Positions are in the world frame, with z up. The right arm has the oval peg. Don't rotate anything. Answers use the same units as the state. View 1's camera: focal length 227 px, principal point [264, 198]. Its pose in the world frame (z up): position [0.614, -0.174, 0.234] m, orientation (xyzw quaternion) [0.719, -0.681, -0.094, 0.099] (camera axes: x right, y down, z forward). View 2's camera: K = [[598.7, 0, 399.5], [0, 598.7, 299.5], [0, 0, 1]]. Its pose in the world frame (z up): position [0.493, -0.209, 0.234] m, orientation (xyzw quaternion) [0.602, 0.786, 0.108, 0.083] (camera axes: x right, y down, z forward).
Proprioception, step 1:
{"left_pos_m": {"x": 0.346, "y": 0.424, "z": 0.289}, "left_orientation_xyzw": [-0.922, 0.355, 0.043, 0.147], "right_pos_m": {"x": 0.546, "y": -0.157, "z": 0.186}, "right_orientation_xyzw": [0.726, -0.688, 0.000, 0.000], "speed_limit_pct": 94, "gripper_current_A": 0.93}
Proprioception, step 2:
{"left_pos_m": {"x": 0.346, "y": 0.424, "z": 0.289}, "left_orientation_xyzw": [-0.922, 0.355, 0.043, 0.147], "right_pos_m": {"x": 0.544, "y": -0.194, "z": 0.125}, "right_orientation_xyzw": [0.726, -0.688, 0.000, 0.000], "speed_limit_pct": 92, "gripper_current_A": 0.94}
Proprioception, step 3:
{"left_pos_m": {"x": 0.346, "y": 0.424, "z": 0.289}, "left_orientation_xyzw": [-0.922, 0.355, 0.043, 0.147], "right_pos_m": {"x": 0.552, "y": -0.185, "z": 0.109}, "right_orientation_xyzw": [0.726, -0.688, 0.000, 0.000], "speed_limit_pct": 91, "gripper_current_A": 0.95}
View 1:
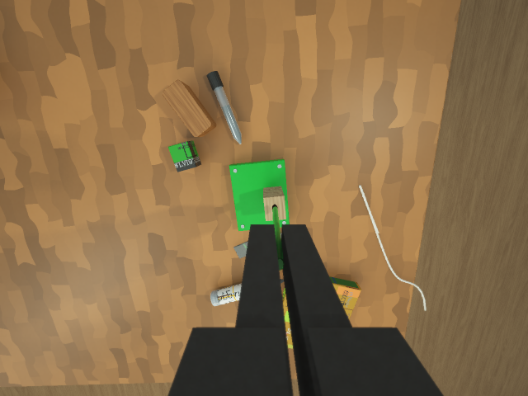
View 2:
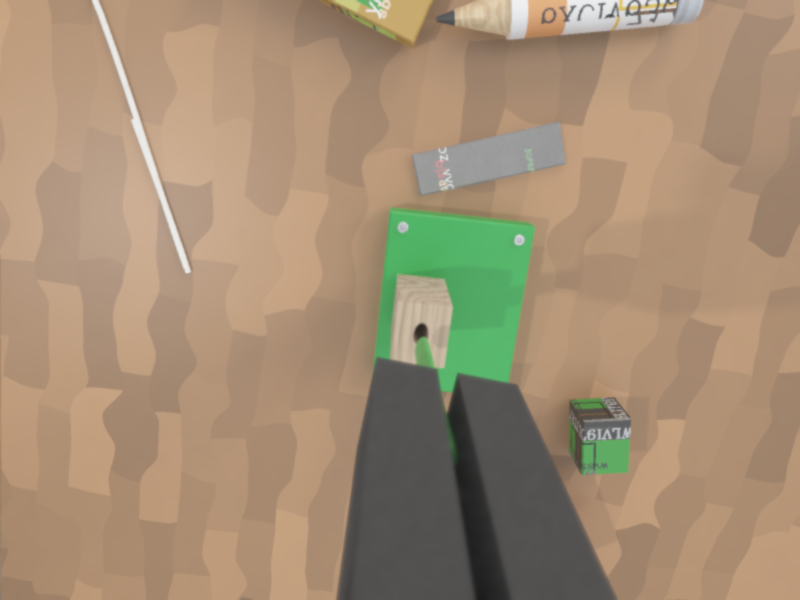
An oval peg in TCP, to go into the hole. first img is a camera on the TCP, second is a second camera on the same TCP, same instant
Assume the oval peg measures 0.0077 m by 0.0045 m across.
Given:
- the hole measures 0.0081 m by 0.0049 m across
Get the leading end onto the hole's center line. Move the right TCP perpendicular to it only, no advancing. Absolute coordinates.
{"x": 0.551, "y": -0.185, "z": 0.109}
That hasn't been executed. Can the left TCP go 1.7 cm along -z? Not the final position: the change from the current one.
{"x": 0.000, "y": 0.000, "z": -0.017}
